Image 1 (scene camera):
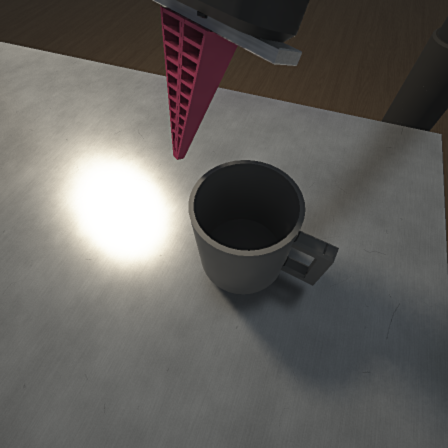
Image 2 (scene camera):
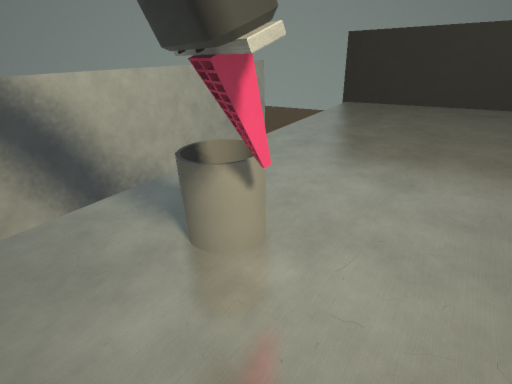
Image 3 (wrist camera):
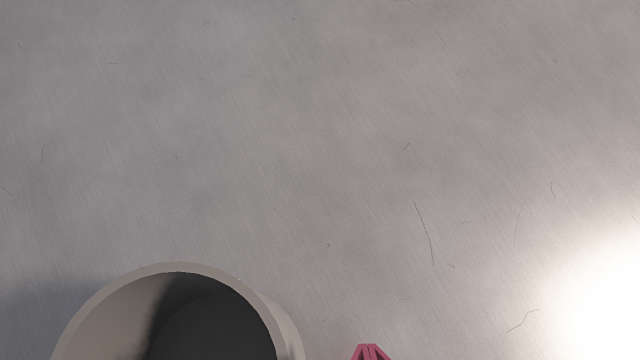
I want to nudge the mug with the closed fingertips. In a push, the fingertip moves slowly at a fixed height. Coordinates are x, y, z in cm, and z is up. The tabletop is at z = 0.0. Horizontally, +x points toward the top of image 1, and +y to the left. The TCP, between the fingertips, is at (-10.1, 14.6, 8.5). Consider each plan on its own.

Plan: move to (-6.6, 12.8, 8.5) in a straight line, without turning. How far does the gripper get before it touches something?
All the way

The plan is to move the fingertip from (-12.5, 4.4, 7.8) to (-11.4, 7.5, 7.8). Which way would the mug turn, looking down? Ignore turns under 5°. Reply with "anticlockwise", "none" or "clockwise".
anticlockwise

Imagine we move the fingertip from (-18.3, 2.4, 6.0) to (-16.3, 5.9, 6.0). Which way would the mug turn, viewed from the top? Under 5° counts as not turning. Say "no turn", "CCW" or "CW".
no turn

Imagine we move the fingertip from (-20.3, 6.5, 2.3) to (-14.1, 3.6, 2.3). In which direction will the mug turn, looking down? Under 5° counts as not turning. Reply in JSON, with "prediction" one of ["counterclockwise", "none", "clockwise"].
{"prediction": "counterclockwise"}

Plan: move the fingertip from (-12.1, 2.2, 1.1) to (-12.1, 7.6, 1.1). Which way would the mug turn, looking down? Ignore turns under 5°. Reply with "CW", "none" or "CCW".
CCW
